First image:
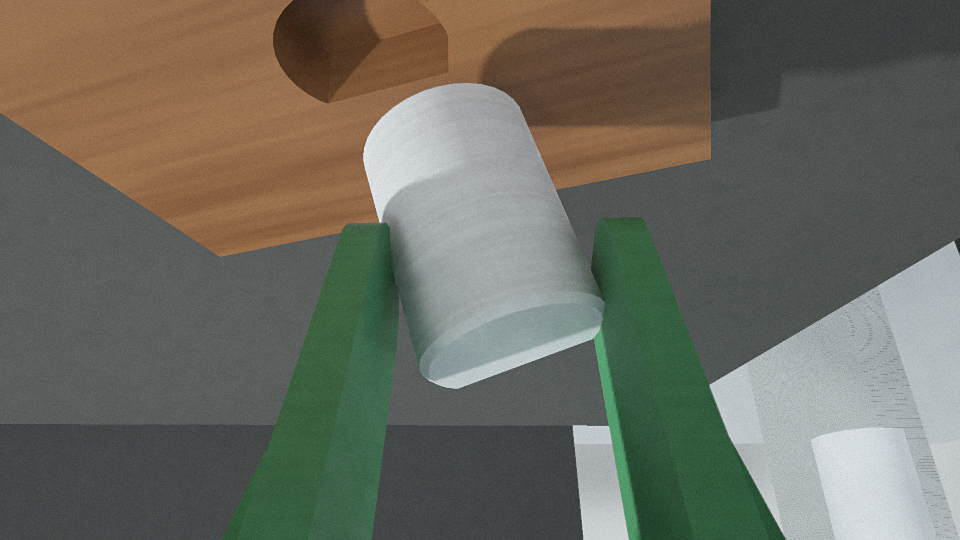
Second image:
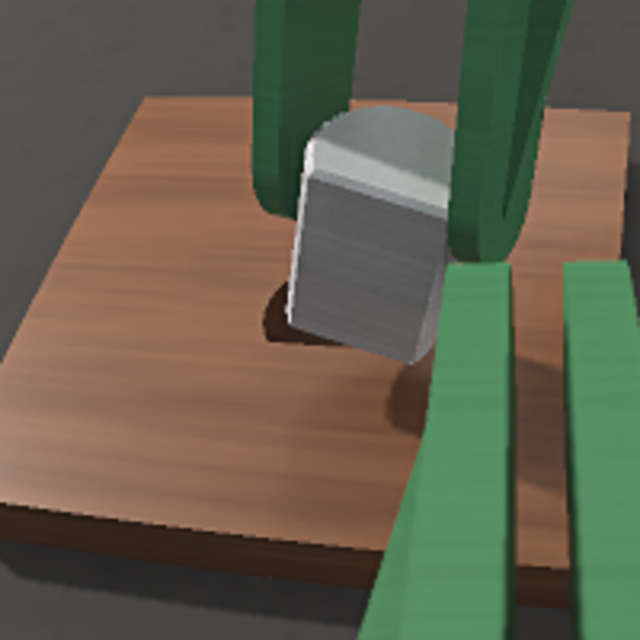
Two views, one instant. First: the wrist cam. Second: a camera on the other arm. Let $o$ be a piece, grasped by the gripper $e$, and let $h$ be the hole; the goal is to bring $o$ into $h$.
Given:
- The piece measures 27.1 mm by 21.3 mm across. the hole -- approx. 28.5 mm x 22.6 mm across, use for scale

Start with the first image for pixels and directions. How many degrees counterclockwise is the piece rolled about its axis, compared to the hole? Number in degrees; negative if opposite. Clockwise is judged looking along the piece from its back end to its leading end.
-5
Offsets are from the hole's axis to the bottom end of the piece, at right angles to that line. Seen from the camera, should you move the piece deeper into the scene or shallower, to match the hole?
Shallower
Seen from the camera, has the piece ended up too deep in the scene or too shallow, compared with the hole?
Too deep
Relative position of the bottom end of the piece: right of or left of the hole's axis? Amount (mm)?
13 mm right
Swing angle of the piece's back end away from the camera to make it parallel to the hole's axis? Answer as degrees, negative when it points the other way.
5
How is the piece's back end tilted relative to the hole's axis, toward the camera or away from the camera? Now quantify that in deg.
5° toward
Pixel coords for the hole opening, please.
[364, 55]
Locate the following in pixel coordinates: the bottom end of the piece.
[443, 141]
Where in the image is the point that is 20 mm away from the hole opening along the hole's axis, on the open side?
[358, 157]
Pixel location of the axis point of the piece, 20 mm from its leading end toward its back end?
[478, 240]
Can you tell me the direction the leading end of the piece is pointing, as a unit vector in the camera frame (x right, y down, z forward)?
[-0.28, -0.84, 0.47]
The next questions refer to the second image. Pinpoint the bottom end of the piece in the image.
[362, 317]
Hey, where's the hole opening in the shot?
[334, 313]
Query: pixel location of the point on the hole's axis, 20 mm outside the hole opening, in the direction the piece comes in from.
[319, 238]
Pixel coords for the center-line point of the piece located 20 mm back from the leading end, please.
[377, 241]
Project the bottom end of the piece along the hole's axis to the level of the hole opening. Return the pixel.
[370, 360]
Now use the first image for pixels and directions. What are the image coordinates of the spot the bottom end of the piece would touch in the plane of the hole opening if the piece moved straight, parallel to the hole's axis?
[442, 85]
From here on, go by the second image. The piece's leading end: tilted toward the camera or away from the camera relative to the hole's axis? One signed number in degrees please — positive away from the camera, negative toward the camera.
7
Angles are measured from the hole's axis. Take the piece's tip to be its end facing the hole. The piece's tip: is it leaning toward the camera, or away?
away
